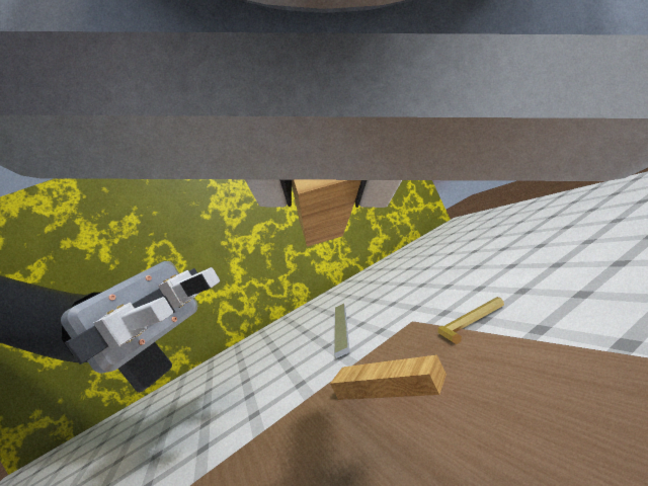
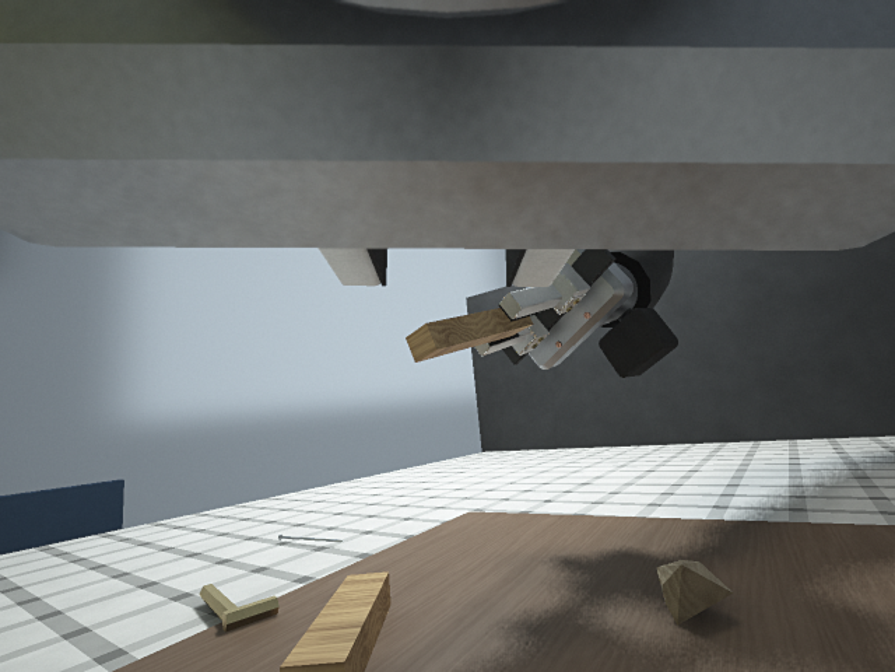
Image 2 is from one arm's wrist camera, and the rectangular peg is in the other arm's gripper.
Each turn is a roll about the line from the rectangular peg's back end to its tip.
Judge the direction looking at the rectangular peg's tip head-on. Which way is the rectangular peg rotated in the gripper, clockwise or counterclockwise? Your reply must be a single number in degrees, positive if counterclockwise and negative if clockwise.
-17.1

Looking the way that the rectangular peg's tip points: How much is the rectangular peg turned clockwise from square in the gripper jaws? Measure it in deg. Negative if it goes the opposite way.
-17.1
